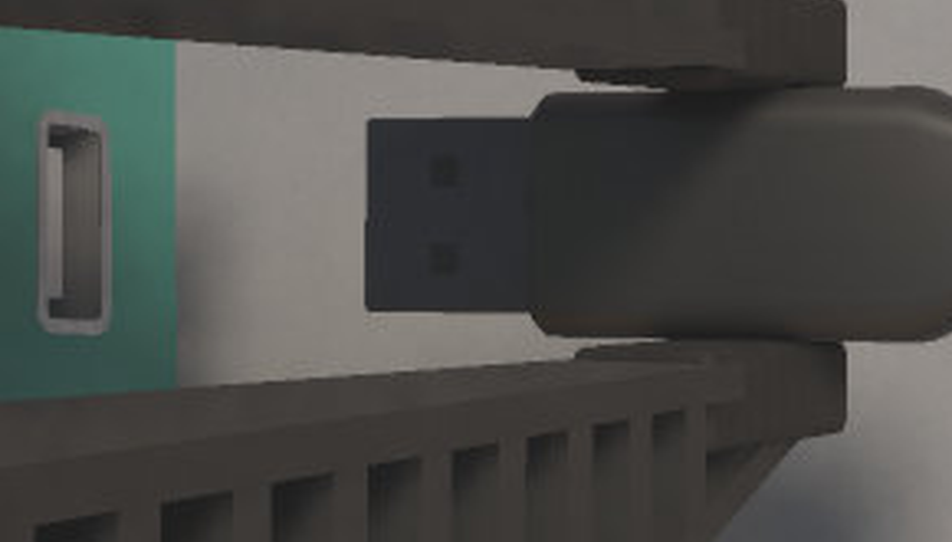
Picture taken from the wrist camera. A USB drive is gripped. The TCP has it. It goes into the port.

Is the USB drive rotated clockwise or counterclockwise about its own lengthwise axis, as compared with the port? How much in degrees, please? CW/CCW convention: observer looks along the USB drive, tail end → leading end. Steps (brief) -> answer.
Across its leading end, its midline runs from (381, 310) to (382, 119)
Matched to the port, that would run from (378, 310) to (385, 120)
So it's rolled about 4° counterclockwise
Final answer: 4° counterclockwise

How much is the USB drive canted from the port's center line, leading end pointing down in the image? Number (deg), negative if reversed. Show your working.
Leading end at (381, 215)
30 mm back along its center line: (831, 214)
If it were straight, that would be at (818, 180)
The difference has a component of 35.6 px down in the image
At about 17.06 px/mm, that's 35.6 / 17.06 = 2.1 mm
Its tail end leans asin(2.1 / 30) = 4° that way, so its leading end points up in the image
Final answer: -4

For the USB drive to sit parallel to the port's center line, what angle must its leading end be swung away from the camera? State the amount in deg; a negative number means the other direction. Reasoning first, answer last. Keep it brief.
Leading end at (381, 215)
30 mm back along its center line: (831, 214)
If it were straight, that would be at (818, 180)
The difference has a component of 12.2 px farther from the camera
At about 6.79 px/mm, that's 12.2 / 6.79 = 1.8 mm
Its tail end leans asin(1.8 / 30) = 3° that way, so its leading end points closer to the camera
Final answer: 3

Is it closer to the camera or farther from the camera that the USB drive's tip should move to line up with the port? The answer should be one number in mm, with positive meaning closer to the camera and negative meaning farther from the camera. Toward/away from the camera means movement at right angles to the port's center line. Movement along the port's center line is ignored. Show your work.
Leading end at (381, 215), port at (74, 222)
Gap along the axis ≈ 20.4 mm
Pushed straight in, it lands at (119, 236)
Its miss has a component of 44.1 px farther from the camera
Scale that way ≈ 10.51 px/mm
Offset = 44.1 / 10.51 = 4.2 mm
Final answer: 4.2

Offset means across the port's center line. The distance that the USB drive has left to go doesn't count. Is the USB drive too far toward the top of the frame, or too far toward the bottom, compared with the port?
Too far toward the bottom

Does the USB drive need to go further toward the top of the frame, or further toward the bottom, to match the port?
Further toward the top

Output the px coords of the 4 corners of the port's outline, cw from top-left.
(46, 122), (100, 130), (101, 320), (46, 318)

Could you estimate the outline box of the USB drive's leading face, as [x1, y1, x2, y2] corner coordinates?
[362, 118, 400, 312]

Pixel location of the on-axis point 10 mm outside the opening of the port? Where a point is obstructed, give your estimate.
(201, 212)

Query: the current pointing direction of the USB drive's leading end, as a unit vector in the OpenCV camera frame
[-0.95, 0.01, 0.30]

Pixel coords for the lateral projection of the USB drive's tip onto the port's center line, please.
(341, 200)

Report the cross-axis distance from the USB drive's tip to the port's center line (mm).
4.3
